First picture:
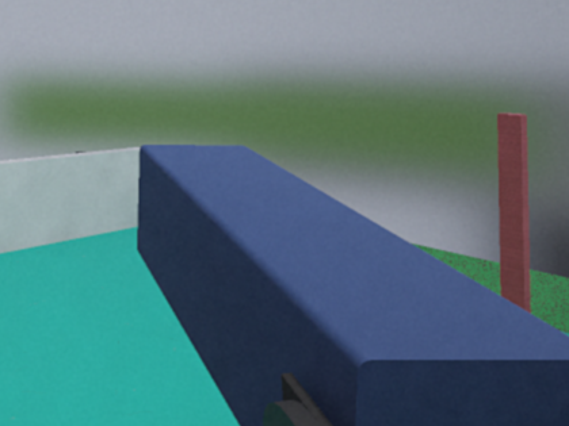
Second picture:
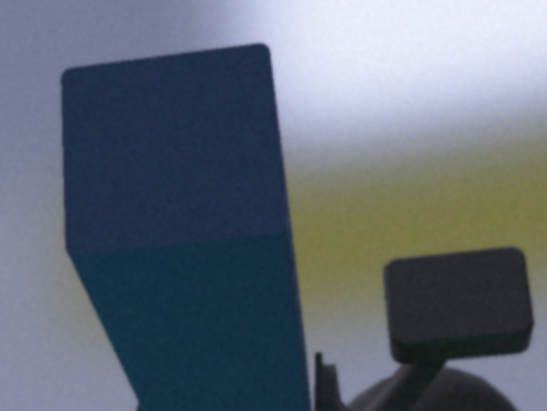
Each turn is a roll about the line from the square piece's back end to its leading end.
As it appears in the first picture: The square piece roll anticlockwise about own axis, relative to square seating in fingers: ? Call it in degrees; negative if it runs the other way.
-6

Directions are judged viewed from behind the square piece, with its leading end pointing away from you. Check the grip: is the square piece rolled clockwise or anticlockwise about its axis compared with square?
Clockwise

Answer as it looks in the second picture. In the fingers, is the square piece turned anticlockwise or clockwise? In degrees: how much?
6° anticlockwise

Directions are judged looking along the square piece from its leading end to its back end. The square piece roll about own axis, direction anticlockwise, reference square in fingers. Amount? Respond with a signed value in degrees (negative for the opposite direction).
6
